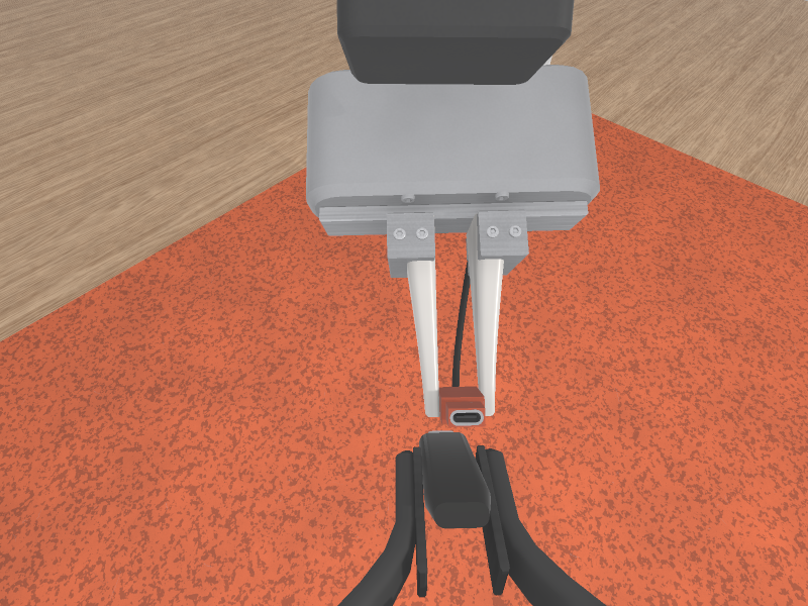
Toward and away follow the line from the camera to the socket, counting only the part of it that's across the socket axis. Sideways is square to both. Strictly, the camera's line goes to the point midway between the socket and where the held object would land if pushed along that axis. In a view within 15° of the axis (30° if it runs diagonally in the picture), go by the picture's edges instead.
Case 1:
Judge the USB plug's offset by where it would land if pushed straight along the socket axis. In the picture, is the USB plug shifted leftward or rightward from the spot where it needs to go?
It's shifted leftward.
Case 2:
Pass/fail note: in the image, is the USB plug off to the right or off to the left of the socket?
Off to the left
